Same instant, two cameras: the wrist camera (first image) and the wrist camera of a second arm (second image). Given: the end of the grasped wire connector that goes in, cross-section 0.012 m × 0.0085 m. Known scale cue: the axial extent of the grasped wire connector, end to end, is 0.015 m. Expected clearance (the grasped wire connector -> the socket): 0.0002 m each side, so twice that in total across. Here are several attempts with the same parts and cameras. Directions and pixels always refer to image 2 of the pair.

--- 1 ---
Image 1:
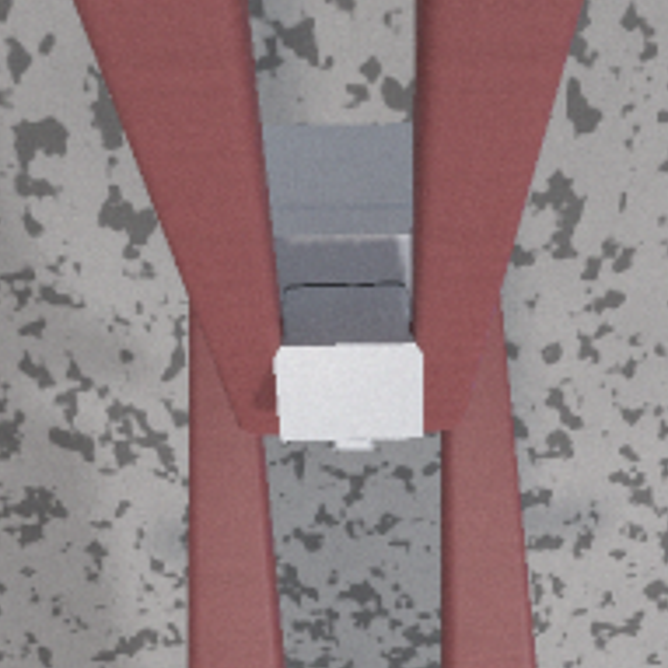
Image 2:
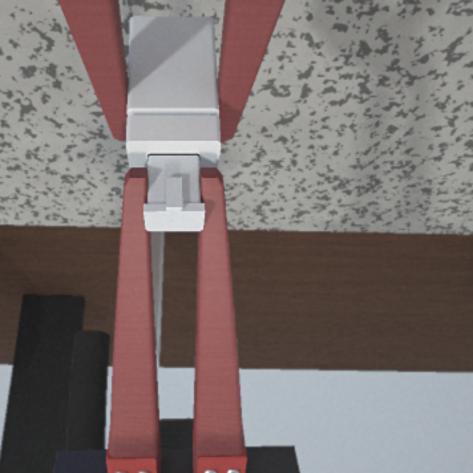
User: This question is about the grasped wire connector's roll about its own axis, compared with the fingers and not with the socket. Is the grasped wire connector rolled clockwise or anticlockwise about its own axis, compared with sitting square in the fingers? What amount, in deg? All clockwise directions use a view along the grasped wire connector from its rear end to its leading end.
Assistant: 0 degrees

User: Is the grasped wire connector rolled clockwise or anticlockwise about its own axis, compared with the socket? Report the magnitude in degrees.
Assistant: 0 degrees

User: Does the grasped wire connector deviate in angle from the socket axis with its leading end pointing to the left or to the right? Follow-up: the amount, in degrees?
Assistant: 0 degrees

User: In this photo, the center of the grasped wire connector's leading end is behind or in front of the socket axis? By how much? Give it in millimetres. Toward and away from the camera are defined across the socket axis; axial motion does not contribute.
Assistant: 0.0 mm

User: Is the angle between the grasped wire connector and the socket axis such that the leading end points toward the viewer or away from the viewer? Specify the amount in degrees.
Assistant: 0 degrees

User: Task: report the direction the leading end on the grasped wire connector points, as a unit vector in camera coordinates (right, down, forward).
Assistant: [-0.02, -0.93, 0.37]

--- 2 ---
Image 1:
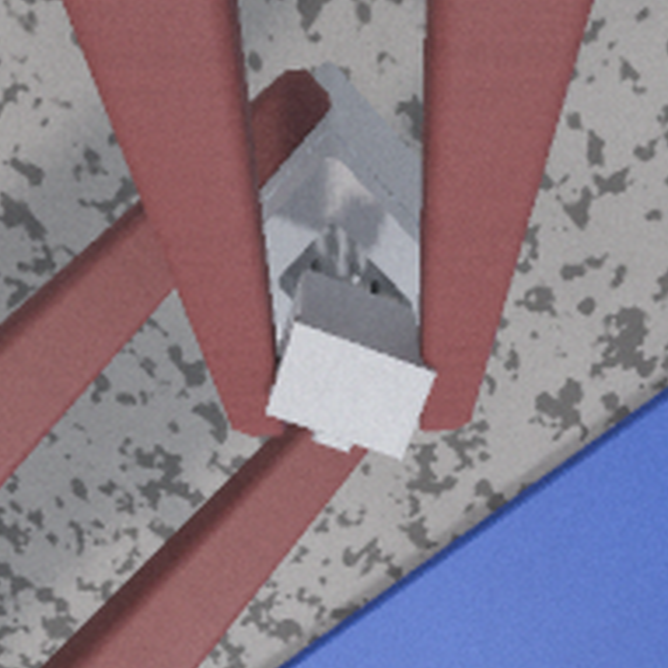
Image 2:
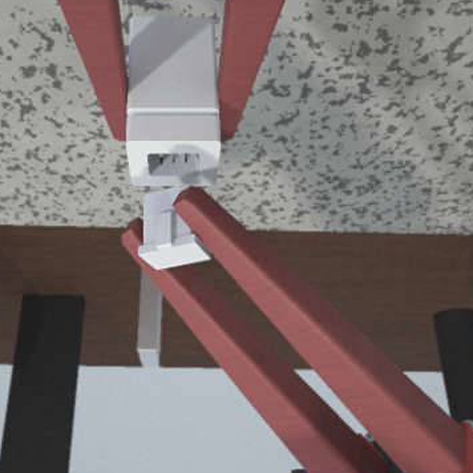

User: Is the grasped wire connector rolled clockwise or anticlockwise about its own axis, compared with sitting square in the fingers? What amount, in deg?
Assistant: Clockwise, 22 degrees

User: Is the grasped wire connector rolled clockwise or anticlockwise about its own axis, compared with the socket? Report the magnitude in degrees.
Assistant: Anticlockwise, 25 degrees

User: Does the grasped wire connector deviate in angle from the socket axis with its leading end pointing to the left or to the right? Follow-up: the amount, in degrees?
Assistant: 0 degrees

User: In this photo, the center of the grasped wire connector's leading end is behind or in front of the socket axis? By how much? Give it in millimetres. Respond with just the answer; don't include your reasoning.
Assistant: 0.0 mm

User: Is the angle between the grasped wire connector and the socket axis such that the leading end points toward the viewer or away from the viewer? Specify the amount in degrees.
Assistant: 0 degrees

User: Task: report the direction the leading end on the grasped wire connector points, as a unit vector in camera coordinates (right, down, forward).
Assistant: [-0.02, -0.93, 0.37]

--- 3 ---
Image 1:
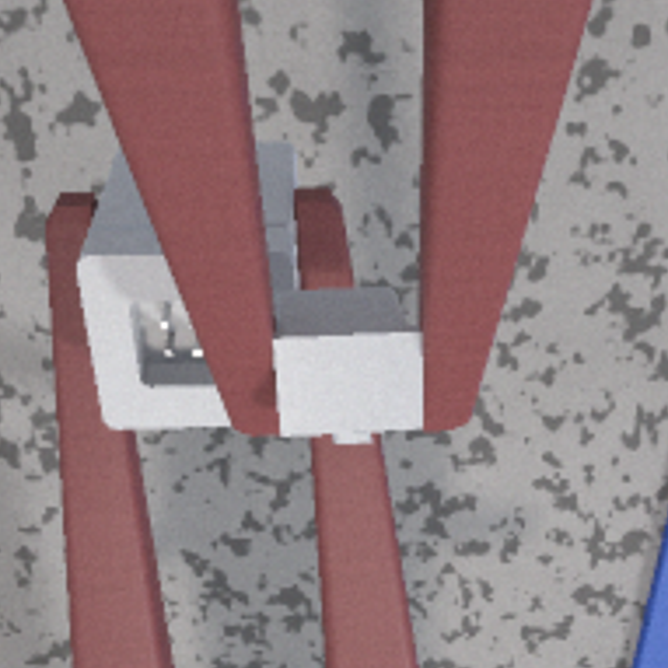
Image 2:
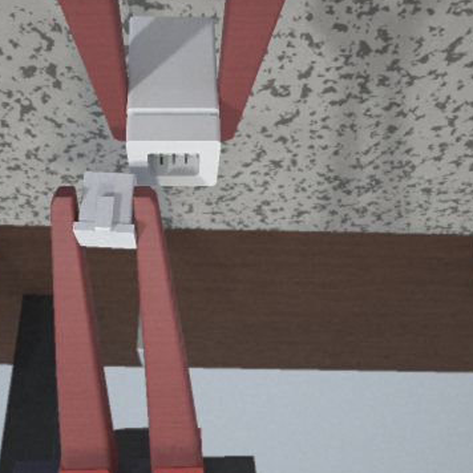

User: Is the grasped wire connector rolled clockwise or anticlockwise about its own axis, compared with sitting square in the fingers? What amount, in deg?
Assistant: 0 degrees

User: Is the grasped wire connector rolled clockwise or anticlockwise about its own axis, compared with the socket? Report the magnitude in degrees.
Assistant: 0 degrees

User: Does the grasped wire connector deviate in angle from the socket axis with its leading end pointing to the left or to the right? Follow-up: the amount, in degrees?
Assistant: Right, 3 degrees

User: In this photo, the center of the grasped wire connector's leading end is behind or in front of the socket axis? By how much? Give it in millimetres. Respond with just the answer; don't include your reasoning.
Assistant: Behind, 3.2 mm

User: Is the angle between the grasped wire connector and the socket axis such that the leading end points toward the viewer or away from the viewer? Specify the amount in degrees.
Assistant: Toward, 4 degrees

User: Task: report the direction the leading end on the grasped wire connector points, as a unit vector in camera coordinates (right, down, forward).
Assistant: [0.05, -0.95, 0.30]

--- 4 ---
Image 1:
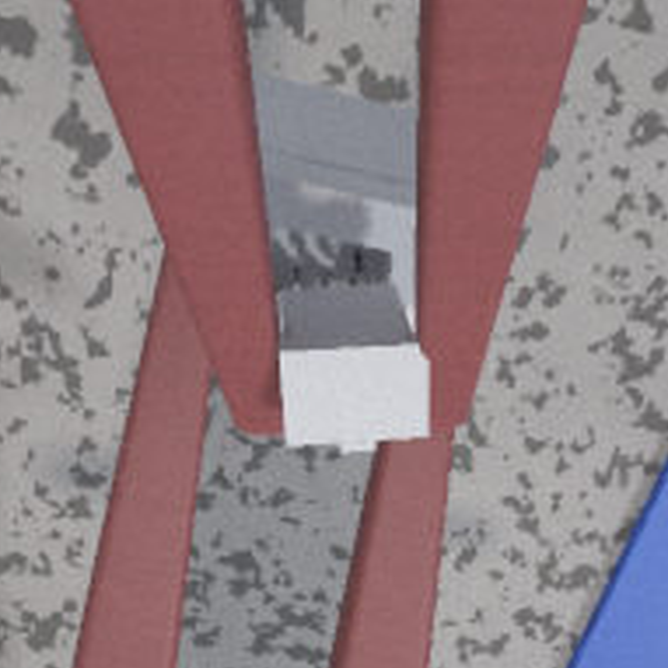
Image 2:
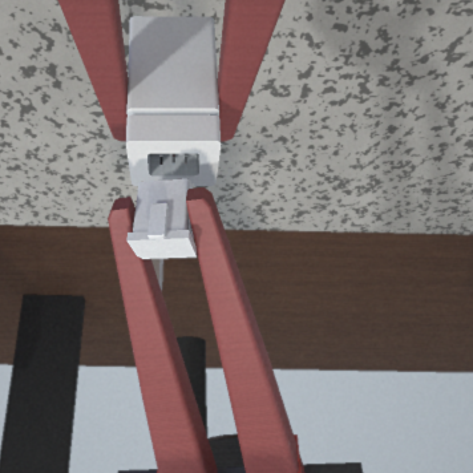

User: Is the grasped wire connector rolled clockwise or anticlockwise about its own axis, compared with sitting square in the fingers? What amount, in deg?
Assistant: 0 degrees

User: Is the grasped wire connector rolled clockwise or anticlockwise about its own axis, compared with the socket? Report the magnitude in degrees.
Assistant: Anticlockwise, 13 degrees

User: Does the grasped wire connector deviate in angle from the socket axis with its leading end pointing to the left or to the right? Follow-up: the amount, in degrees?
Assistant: Right, 5 degrees

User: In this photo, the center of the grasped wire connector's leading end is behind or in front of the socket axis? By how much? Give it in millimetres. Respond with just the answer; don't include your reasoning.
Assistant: In front, 1.3 mm

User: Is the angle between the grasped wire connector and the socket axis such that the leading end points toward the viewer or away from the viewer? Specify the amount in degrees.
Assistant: 0 degrees

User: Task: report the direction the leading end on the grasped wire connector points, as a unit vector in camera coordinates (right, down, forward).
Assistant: [0.06, -0.93, 0.37]

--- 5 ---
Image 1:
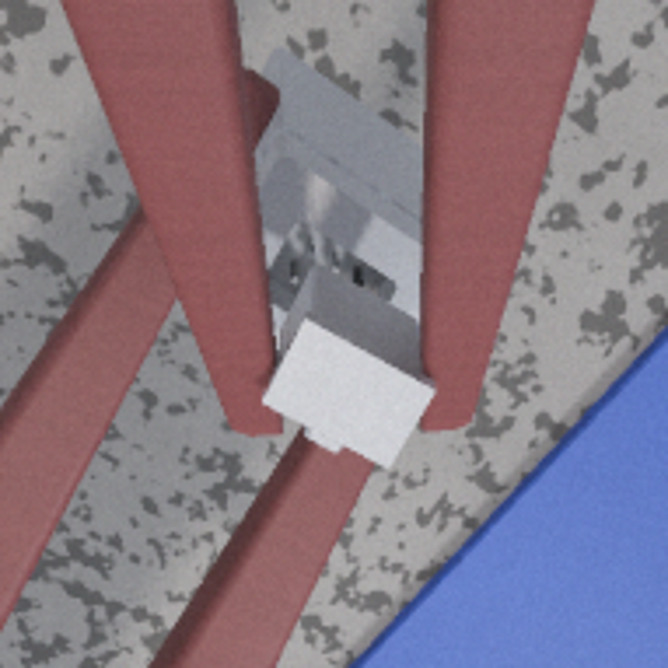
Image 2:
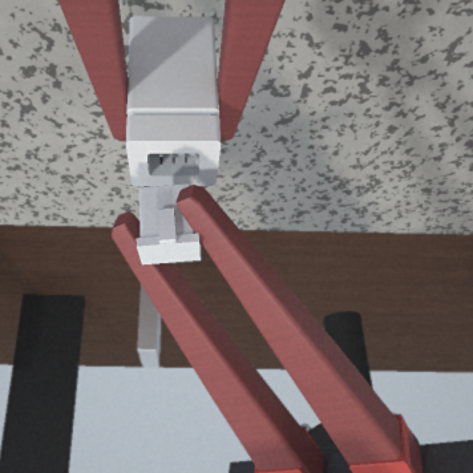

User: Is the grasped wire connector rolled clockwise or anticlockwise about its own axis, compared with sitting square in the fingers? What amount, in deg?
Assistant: Clockwise, 31 degrees

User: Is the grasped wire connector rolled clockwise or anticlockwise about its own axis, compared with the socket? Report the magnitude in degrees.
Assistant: Anticlockwise, 4 degrees

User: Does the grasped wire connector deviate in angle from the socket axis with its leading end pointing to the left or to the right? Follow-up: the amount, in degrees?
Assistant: Left, 3 degrees

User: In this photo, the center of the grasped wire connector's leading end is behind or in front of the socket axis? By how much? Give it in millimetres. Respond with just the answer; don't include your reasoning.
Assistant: Behind, 0.5 mm

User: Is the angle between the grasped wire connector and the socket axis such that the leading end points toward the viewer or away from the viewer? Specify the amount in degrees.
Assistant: Away, 1 degree

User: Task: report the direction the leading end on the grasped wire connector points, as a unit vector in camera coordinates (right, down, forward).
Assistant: [-0.07, -0.92, 0.38]
